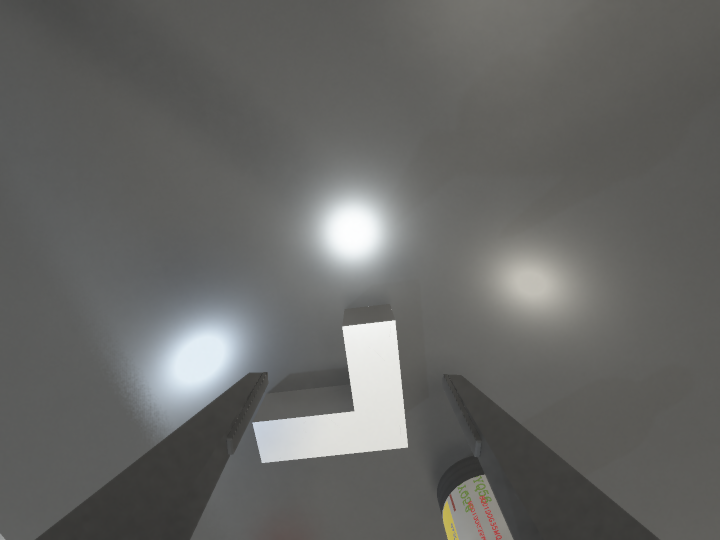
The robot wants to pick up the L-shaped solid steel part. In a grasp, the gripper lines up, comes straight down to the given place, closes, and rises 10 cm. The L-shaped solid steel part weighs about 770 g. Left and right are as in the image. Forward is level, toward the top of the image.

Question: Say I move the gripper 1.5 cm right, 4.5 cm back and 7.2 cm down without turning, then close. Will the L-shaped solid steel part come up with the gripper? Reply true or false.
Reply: true

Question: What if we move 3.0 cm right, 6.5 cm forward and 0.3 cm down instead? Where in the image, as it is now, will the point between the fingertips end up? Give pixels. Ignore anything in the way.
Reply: [446, 192]

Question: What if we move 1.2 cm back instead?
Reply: [355, 406]

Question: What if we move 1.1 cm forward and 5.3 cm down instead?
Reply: [356, 301]

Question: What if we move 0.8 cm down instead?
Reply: [355, 365]

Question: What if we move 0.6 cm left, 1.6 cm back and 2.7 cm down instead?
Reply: [343, 376]

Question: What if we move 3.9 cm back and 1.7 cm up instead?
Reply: [355, 510]
